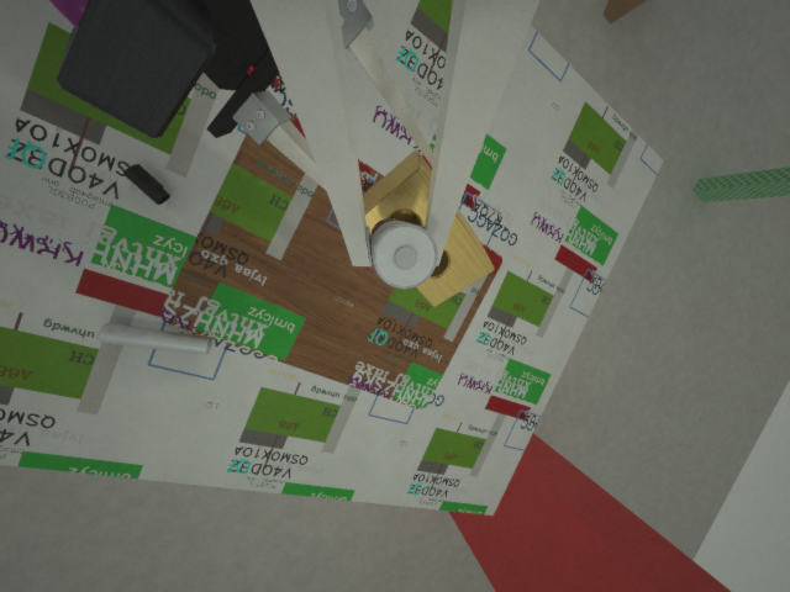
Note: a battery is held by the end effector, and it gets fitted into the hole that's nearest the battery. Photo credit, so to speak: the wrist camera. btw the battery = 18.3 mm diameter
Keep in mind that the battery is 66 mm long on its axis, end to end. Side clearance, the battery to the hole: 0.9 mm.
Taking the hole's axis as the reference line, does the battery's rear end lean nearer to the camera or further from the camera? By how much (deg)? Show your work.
Tip at (389, 238)
50 mm back along its center line: (400, 250)
If it were straight, that would be at (387, 297)
The difference has a component of 41.8 px nearer to the camera
At about 2.59 px/mm, that's 41.8 / 2.59 = 16.1 mm
Its rear end leans asin(16.1 / 50) = 19° that way, so its tip points further from the camera
=> nearer, 19 degrees
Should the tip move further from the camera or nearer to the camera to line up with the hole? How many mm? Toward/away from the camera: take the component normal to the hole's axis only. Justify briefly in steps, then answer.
Tip at (389, 238), hole at (403, 228)
Gap along the axis ≈ 26.6 mm
Pushed straight in, it lands at (390, 218)
Its miss has a component of 10.7 px nearer to the camera
Scale that way ≈ 1.74 px/mm
Offset = 10.7 / 1.74 = 6.1 mm
=> further, 6.1 mm
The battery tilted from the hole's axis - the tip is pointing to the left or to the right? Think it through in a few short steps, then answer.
Tip at (389, 238)
50 mm back along its center line: (400, 250)
If it were straight, that would be at (387, 297)
The difference has a component of 13.6 px to the right
At about 2.98 px/mm, that's 13.6 / 2.98 = 4.6 mm
Its rear end leans asin(4.6 / 50) = 5° that way, so its tip points to the left
=> left
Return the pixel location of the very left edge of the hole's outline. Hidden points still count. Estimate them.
(385, 229)
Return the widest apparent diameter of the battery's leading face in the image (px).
39 px
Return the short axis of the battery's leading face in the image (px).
38 px
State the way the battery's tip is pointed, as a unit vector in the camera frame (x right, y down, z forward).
[-0.09, -0.29, 0.95]
